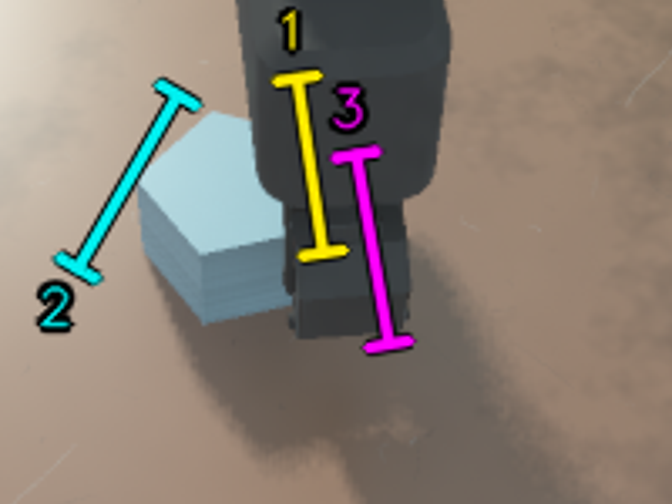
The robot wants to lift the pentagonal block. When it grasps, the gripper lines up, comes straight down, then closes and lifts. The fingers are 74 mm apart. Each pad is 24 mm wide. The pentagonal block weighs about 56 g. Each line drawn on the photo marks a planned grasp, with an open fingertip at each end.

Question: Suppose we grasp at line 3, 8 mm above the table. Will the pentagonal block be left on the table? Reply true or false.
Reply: true
